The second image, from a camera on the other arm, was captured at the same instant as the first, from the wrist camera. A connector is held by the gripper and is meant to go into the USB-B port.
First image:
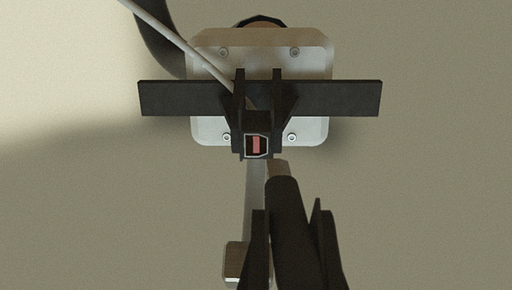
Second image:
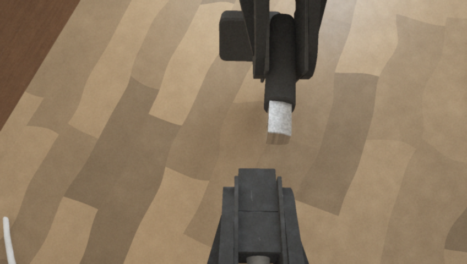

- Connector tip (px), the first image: (276, 168)
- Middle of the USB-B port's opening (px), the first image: (256, 145)
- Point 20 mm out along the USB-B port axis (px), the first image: (254, 171)
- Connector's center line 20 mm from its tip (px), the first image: (284, 204)
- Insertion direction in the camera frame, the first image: [0.03, -0.40, 0.91]
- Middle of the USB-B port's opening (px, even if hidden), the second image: (255, 176)
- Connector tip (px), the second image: (278, 139)
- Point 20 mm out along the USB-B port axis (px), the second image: (254, 122)
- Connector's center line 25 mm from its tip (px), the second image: (280, 76)
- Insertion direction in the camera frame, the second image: [-0.01, 0.83, -0.56]
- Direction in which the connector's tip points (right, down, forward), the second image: [-0.09, 0.87, -0.49]
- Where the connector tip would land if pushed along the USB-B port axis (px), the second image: (280, 172)
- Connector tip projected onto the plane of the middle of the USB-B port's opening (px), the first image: (276, 153)

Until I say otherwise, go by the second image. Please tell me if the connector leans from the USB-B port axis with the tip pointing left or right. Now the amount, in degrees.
5° left

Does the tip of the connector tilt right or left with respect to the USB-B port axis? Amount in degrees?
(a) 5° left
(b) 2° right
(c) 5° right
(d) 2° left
a

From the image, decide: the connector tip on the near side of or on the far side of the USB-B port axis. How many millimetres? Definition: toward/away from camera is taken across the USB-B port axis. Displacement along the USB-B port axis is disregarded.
2.3 mm to the near side

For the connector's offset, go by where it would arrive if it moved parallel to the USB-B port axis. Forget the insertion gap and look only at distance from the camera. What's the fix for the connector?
Move it away from the camera.

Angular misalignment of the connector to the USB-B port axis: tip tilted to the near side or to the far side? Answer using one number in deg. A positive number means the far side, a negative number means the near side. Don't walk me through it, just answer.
4

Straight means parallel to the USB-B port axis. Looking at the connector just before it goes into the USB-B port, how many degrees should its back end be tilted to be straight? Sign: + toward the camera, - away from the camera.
-4°
